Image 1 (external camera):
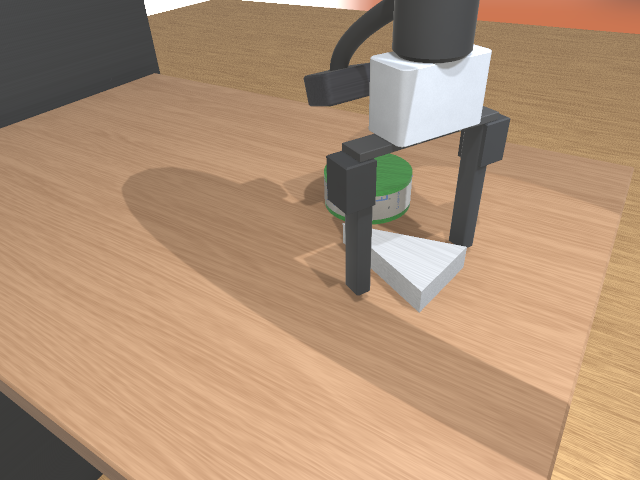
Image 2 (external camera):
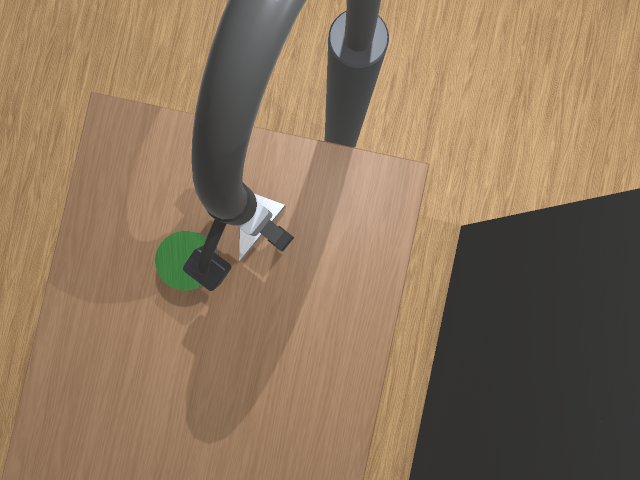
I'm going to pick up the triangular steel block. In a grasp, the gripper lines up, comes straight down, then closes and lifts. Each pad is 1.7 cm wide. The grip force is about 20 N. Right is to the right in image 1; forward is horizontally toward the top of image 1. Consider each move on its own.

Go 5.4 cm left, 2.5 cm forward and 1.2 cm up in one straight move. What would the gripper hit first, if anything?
Nothing

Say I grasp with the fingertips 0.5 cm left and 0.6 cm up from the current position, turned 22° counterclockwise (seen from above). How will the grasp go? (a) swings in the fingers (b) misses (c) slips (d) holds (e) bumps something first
d

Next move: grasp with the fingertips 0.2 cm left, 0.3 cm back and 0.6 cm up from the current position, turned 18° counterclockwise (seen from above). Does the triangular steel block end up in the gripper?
Yes.

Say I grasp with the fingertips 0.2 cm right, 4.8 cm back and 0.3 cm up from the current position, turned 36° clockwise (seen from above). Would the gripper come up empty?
Yes.

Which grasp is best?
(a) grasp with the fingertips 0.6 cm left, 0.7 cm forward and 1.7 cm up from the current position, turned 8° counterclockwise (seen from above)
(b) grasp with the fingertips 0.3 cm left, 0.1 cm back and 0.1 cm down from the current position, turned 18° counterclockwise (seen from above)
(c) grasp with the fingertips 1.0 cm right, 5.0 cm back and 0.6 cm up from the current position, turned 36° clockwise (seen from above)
(b)

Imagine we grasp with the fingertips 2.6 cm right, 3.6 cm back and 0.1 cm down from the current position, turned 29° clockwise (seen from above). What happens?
It slips out of the fingers as they lift.

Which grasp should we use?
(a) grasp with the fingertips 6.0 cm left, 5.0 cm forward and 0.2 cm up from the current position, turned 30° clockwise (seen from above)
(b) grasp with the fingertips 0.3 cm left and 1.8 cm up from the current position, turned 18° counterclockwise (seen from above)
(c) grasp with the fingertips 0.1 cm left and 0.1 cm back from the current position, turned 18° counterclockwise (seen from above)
(c)

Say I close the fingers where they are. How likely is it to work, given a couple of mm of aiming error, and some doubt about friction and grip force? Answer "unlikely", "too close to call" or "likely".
too close to call

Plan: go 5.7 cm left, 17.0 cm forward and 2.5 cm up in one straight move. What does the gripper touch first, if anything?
The can

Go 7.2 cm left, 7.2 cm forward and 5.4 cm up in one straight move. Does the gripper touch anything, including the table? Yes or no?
No
